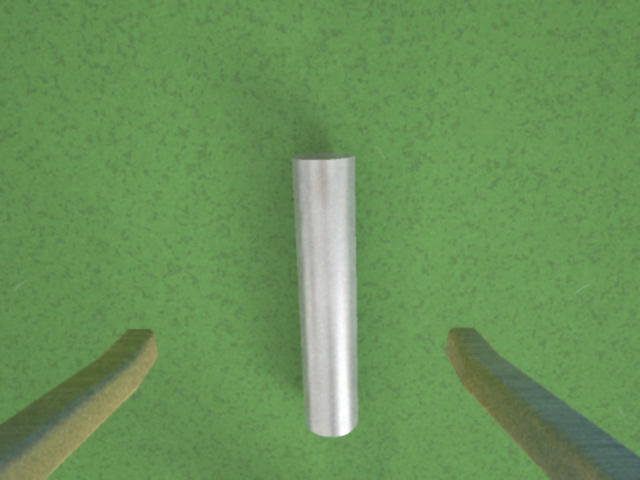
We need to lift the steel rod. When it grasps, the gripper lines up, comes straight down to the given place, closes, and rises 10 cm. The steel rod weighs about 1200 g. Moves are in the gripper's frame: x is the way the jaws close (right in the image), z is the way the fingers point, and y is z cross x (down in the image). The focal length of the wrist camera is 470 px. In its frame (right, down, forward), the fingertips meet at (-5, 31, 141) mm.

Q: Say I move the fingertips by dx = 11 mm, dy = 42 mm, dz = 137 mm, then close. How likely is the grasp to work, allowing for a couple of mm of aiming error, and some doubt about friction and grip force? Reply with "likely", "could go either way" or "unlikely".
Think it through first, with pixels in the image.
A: Open fingertips: (253, 293) and (397, 292)
Their height above the table: 12 mm
Way in: clear.
The fingers overlap it by 23 mm from their tips.
Width at the pads: 34 mm
Once gripped, the pads press on it head-on.
Weight: about 1200 g
Center of mass: (327, 298), 2 mm horizontally from the middle of where it's gripped
The pads can hold that.
Answer: likely

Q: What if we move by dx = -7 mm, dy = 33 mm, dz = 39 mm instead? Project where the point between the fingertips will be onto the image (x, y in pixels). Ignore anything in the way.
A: (286, 368)
